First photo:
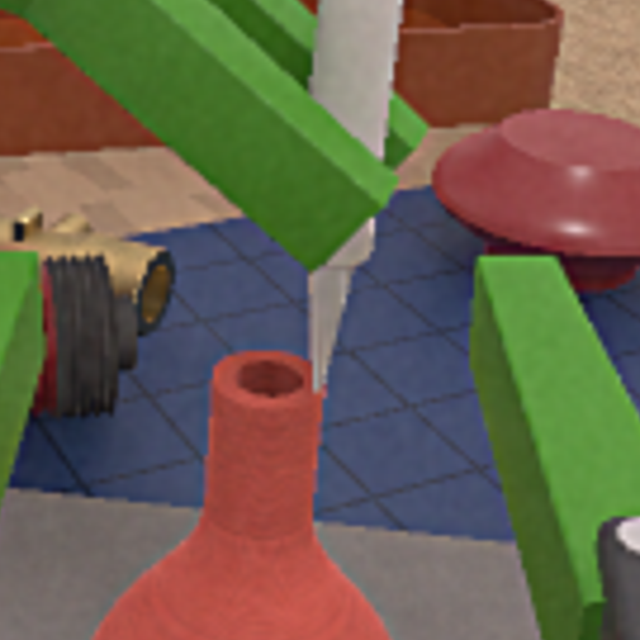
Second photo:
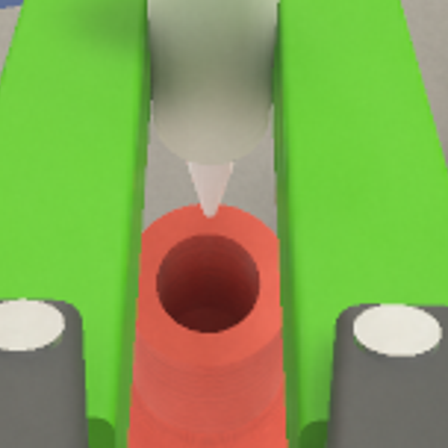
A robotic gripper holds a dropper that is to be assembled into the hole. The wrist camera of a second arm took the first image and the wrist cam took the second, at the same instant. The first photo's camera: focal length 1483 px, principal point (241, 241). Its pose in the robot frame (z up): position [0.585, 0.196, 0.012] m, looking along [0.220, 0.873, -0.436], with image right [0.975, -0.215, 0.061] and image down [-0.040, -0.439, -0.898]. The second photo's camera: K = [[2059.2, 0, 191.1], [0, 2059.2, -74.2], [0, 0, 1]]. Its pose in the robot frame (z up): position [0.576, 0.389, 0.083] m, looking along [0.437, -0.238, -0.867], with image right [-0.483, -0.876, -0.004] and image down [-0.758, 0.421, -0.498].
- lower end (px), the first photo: (317, 388)
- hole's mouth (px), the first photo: (268, 378)
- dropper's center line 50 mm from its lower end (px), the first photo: (358, 21)
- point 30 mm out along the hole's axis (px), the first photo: (285, 169)
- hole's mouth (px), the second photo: (208, 282)
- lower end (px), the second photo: (210, 210)
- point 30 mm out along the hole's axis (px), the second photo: (209, 143)
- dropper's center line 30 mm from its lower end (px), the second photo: (211, 58)
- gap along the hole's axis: 0.2 mm
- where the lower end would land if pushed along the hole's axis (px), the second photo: (210, 211)
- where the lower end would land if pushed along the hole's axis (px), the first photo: (317, 389)

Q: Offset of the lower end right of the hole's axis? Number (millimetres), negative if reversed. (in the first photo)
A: 6.5

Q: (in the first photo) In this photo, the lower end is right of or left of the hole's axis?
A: right

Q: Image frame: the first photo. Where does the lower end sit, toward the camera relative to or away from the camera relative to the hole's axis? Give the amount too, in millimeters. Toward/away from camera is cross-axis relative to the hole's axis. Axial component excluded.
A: toward, 1.6 mm
